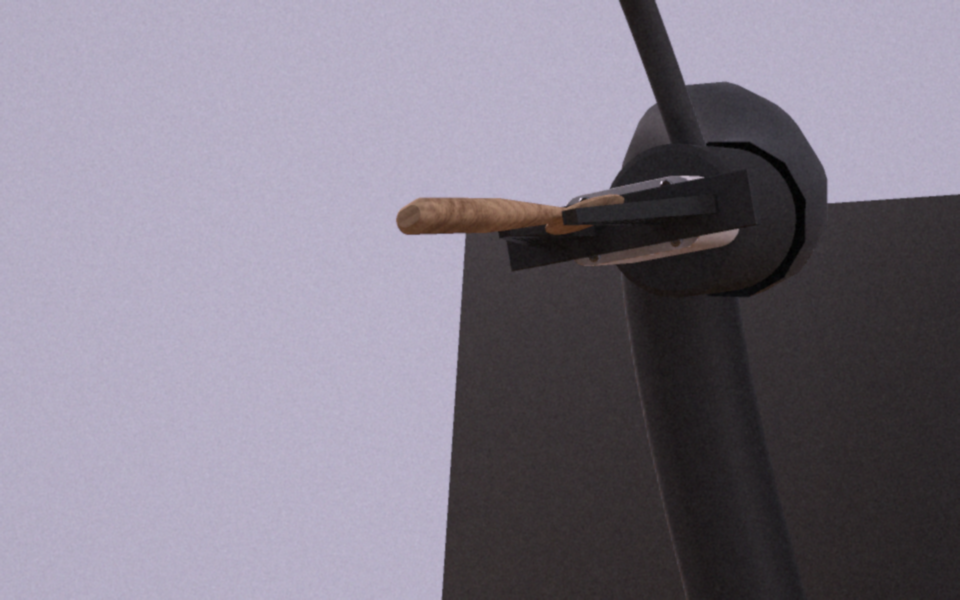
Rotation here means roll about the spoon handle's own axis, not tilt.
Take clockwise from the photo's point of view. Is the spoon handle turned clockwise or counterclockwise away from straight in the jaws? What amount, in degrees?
17.9 deg counterclockwise
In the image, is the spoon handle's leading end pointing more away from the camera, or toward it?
toward
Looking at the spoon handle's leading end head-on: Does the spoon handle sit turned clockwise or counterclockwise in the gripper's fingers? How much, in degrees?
17.9 deg counterclockwise
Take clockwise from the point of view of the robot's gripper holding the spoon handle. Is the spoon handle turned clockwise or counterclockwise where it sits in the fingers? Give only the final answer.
clockwise
